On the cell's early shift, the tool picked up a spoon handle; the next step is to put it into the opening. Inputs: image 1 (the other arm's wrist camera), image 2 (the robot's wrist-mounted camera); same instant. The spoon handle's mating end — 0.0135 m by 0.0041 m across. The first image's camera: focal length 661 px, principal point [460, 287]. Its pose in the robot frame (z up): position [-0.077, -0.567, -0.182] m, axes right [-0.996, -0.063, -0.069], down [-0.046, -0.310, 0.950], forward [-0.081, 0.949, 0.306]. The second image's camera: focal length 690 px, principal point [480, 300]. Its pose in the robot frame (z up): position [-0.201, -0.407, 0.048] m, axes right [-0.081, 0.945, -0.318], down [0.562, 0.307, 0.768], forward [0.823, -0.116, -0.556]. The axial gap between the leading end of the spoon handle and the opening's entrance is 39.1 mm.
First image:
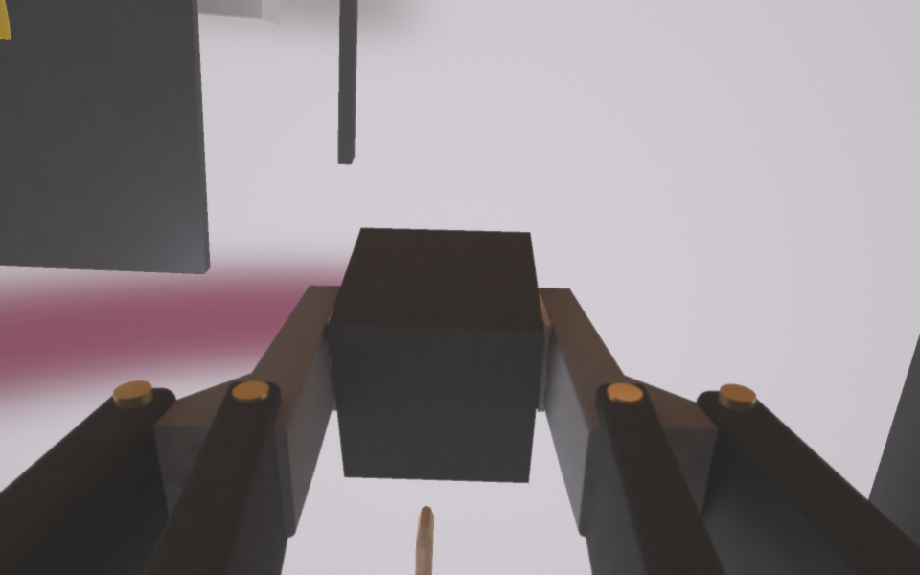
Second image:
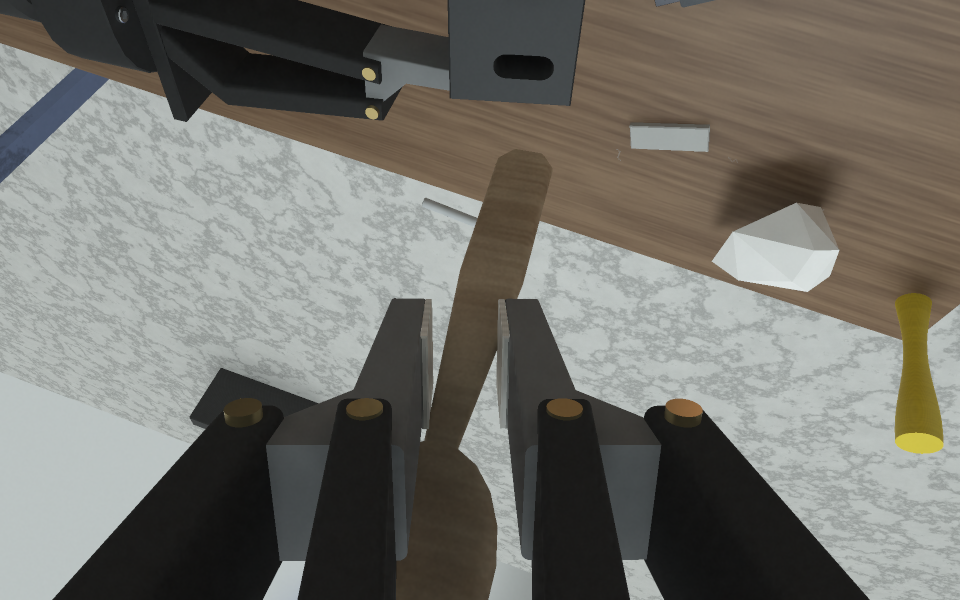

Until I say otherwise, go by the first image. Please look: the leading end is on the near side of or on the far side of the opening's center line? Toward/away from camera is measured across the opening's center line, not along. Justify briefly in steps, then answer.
The first image: leading end at [425, 517], opening at [415, 407]
The second image: leading end at [527, 155], opening at [523, 67]
Let g be the gap along the axis, d the offset away from the first image's camera, and s the offset to the right in the first image
s ≈ 1.8 mm
In the first image it looks 27.5 mm out along the axis: 0.74 g - 0.67 d + 0.01 s = 27.5
In the second image it looks 2.5 mm across the axis (right is positive): 1.0 d + 0.1 s = 2.5
Solving: g = 39.2 mm, d = 2.3 mm
=> far side

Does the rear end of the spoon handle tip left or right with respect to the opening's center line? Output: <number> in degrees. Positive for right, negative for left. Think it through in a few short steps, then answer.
Leading end at [425, 517]
10 mm back along its center line: [424, 547]
If it were straight, that would be at [426, 542]
The difference has a component of 1.5 px left
At about 3.86 px/mm, that's 1.5 / 3.86 = 0.4 mm
Its rear end leans asin(0.4 / 10) = 2° that way, so its leading end points right
=> -2

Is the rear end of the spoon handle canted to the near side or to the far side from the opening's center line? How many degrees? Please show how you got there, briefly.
Leading end at [425, 517]
10 mm back along its center line: [424, 547]
If it were straight, that would be at [426, 542]
The difference has a component of 5.1 px to the near side
At about 3.3 px/mm, that's 5.1 / 3.3 = 1.5 mm
Its rear end leans asin(1.5 / 10) = 9° that way, so its leading end points to the far side
=> 9° to the near side
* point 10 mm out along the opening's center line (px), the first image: [416, 440]
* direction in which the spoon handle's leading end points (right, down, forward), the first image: [0.04, -0.92, -0.39]
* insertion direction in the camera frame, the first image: [0.02, -0.85, -0.53]
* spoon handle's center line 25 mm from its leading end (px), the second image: [505, 229]
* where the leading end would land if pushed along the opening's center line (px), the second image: [533, 63]
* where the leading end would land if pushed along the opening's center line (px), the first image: [423, 399]

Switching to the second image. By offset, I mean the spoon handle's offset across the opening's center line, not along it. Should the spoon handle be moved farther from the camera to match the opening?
Yes

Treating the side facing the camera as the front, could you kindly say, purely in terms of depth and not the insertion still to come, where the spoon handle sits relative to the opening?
In front of it
